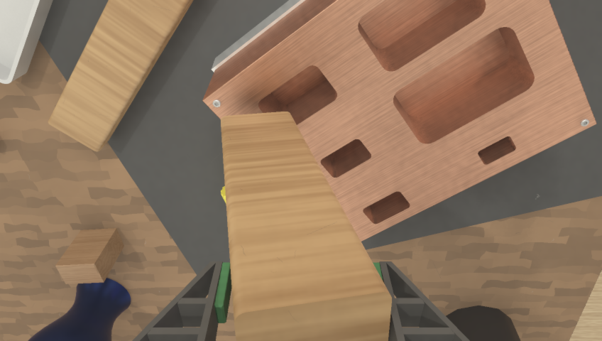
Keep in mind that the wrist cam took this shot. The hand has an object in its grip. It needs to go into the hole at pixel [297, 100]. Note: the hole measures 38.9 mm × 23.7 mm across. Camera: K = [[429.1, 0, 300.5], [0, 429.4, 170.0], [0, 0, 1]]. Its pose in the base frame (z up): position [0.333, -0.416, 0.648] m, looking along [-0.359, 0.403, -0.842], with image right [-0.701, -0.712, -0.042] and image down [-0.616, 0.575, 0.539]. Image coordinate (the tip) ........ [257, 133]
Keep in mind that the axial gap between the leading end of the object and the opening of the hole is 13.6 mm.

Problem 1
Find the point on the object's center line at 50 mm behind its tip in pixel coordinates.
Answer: [268, 173]
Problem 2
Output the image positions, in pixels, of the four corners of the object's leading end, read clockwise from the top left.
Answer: [220, 116], [291, 110], [292, 148], [224, 154]
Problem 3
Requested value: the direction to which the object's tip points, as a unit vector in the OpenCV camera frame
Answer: [-0.19, -0.42, 0.89]
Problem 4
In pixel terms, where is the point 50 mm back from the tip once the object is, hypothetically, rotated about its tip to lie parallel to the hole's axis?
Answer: [247, 193]
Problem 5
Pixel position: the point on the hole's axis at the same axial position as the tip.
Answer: [297, 112]
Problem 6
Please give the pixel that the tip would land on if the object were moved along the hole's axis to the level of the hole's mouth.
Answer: [259, 120]
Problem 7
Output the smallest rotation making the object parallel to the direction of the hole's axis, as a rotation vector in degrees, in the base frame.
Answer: [-15, 0, -1]
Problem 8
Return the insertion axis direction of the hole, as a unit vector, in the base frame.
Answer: [0.07, -0.01, -1.00]
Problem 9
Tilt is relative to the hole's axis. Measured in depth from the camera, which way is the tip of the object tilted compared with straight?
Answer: Away from the camera
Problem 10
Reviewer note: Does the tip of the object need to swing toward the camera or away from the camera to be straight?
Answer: The tip needs to swing 12° toward the camera.
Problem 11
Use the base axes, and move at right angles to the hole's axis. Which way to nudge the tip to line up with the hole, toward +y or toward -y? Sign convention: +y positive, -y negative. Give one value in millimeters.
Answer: -23
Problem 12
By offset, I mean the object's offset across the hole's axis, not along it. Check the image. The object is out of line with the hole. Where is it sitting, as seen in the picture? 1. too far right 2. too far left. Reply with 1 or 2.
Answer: 2
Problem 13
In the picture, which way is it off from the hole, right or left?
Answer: left
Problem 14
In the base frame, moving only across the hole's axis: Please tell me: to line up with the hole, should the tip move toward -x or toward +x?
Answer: -x
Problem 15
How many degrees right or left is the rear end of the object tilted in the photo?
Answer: 10° right.
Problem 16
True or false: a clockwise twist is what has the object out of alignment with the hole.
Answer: True
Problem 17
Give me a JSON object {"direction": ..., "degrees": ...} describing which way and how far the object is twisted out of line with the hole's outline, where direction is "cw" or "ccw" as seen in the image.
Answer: {"direction": "cw", "degrees": 37}
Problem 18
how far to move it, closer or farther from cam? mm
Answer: closer, 14 mm
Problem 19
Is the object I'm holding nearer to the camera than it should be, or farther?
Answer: It's farther than it should be.
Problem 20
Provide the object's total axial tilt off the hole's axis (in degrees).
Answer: 15 degrees
